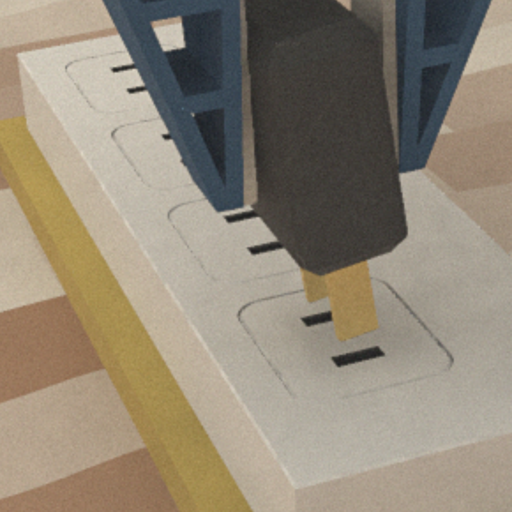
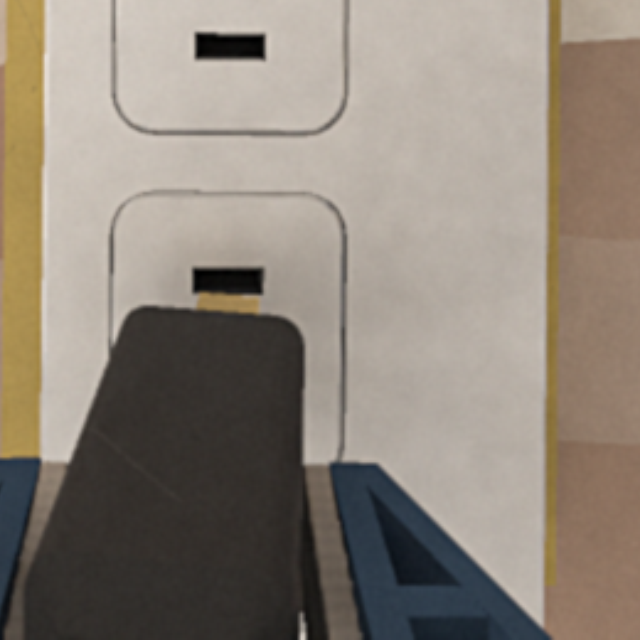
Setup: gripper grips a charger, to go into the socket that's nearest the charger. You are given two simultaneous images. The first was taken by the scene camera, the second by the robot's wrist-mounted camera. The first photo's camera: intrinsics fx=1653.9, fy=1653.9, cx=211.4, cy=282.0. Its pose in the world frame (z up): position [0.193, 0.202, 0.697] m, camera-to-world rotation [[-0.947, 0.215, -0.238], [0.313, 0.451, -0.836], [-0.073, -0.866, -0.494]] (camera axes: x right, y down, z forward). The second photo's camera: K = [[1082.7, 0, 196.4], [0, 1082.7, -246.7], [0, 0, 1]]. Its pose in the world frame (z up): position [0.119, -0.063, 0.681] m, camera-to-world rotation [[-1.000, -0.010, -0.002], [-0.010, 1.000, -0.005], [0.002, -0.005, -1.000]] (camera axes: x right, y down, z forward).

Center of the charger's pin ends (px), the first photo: (341, 314)
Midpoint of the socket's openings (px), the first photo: (342, 336)
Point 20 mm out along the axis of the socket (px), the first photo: (337, 221)
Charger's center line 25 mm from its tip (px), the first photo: (315, 172)
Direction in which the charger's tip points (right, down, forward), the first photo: [0.19, 0.84, 0.51]
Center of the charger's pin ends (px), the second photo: (228, 361)
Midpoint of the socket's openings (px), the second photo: (227, 339)
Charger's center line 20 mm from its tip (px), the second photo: (207, 486)
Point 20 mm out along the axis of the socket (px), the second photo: (234, 458)
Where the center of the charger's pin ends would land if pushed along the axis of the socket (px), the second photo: (227, 341)
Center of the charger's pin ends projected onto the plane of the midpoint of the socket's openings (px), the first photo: (342, 336)
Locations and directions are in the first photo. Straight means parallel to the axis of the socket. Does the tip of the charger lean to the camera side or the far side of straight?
It leans to the far side, by 2°.
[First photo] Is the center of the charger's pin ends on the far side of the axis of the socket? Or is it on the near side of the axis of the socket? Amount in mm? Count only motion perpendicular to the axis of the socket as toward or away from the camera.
0.2 mm to the near side
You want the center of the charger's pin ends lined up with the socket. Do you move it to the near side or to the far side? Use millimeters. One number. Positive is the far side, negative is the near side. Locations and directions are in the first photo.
0.2
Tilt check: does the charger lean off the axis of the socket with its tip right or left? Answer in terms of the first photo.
Right
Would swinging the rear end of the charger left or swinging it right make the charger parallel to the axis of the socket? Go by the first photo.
Right
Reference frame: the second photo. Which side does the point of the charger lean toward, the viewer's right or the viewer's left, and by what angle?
The viewer's right, 7°
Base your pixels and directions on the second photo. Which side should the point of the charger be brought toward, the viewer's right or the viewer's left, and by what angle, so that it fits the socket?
The viewer's left, 7°
